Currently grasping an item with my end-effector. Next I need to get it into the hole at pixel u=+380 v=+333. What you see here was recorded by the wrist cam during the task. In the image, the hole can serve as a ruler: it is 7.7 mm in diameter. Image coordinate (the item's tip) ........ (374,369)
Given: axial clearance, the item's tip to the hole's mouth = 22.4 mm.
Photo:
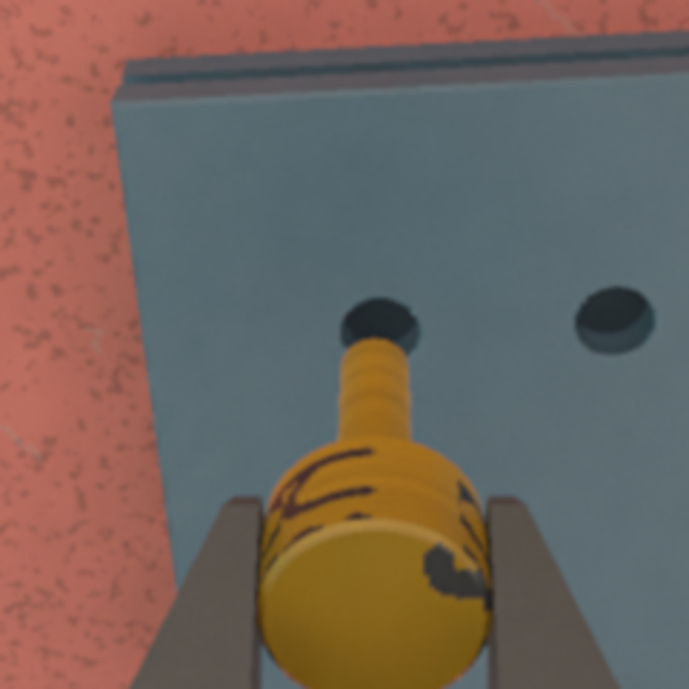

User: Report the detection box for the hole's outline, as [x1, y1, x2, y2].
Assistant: [340, 298, 419, 367]
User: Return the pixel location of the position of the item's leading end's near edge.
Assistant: (374,339)
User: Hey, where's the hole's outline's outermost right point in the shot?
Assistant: (419,333)
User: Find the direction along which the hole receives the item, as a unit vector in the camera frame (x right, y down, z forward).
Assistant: [0.00, -0.43, 0.90]
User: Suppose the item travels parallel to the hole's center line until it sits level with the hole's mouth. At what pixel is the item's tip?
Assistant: (374,245)
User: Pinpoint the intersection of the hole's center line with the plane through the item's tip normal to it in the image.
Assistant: (381,466)
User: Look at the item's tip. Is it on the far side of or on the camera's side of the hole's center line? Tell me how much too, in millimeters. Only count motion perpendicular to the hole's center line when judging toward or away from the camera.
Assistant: 9.5 mm to the camera's side
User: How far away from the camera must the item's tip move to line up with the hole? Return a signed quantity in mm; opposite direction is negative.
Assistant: 9.5
